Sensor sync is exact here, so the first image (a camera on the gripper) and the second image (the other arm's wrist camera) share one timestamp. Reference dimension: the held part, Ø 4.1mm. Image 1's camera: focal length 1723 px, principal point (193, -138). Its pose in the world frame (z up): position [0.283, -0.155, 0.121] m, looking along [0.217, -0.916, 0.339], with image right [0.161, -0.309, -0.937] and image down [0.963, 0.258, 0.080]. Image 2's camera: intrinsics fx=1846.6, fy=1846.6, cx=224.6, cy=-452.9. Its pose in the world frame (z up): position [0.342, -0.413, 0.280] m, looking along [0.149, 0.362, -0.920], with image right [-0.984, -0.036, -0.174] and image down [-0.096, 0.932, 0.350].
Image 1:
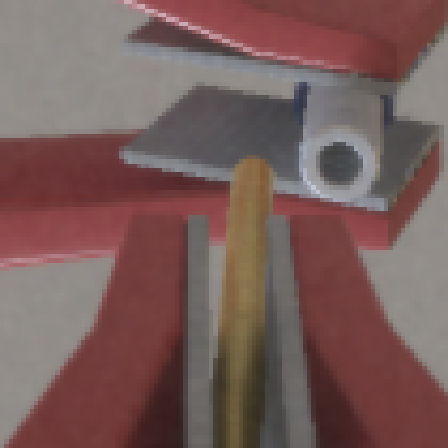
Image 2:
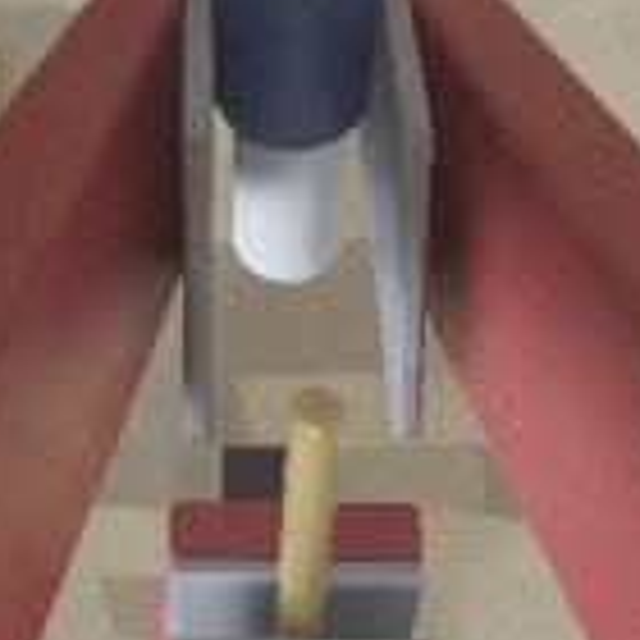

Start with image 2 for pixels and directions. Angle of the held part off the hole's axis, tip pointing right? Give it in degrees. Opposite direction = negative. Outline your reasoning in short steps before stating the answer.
Tip at (318, 406)
30 mm back along its center line: (301, 599)
If it were straight, that would be at (308, 616)
The difference has a component of 7.7 px left
At about 11.9 px/mm, that's 7.7 / 11.9 = 0.6 mm
Its tail end leans asin(0.6 / 30) = 1° that way, so its tip points right
=> 1
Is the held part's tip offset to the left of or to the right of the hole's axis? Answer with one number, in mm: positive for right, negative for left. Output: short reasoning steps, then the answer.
Tip at (318, 406), hole at (287, 237)
Gap along the axis ≈ 8.9 mm
Pushed straight in, it lands at (321, 334)
Its miss has a component of 38.0 px right
Scale that way ≈ 13.47 px/mm
Offset = 38.0 / 13.47 = 2.8 mm
=> 2.8
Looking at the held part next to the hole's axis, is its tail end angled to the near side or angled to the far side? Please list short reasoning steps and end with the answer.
Tip at (318, 406)
30 mm back along its center line: (301, 599)
If it were straight, that would be at (308, 616)
The difference has a component of 16.2 px to the far side
At about 12.14 px/mm, that's 16.2 / 12.14 = 1.3 mm
Its tail end leans asin(1.3 / 30) = 2° that way, so its tip points to the near side
=> far side
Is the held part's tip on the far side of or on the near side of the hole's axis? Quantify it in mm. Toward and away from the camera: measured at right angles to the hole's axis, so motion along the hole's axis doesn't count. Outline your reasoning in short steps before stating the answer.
Image 2: tip at (318, 406), hole at (287, 237)
Image 1: tip at (253, 174), hole at (340, 164)
Let g be the gap along the axis, d the offset away from image 2's camera, and s the offset to the right in image 2
s ≈ 2.8 mm
In image 2 it looks 11.8 mm out along the axis: 0.6 g - 0.8 d + 0.01 s = 11.8
In image 1 it looks -8.3 mm across the axis (right is positive): 1.0 d - 0.1 s = -8.3
Solving: g = 8.9 mm, d = -8.0 mm
=> near side, 8.0 mm
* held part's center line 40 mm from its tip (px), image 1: (237, 406)
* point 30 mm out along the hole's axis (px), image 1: (330, 308)
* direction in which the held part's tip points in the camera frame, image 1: [0.07, -0.26, 0.96]
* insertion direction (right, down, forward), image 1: [0.11, -0.24, 0.97]
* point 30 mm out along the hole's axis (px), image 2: (280, 462)
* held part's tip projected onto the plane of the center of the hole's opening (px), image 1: (260, 138)
